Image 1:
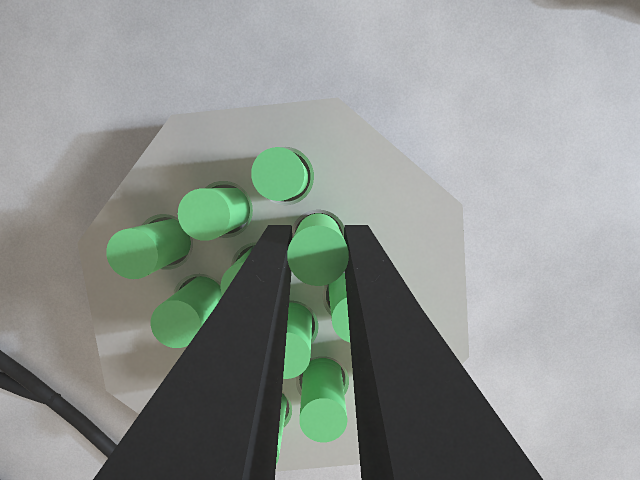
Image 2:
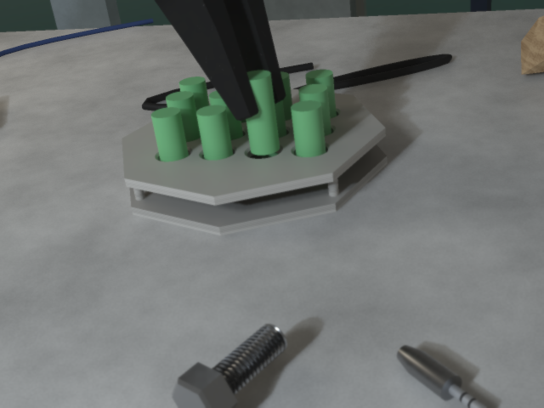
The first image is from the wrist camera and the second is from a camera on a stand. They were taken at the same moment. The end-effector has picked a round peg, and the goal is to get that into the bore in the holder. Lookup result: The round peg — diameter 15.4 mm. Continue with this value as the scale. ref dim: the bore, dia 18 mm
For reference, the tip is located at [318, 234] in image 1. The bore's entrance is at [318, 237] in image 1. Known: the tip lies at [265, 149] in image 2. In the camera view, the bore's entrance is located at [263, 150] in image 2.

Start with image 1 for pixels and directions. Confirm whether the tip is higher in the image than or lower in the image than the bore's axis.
Higher
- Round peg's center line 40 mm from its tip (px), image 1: [318, 256]
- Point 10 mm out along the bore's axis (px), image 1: [318, 242]
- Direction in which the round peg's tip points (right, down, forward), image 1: [0.00, -0.14, 0.99]
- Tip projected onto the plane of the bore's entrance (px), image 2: [265, 151]
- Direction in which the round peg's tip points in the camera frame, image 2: [0.12, 0.88, 0.46]
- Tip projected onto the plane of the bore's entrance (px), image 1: [318, 234]
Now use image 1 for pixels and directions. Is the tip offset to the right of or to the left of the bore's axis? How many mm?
0.0 mm
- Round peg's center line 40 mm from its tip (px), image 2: [255, 75]
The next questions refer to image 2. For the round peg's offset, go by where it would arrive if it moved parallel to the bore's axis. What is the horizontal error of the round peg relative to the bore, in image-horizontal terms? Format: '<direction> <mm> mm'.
right 0.9 mm
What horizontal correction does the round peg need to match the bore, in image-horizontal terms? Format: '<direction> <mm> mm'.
left 0.9 mm
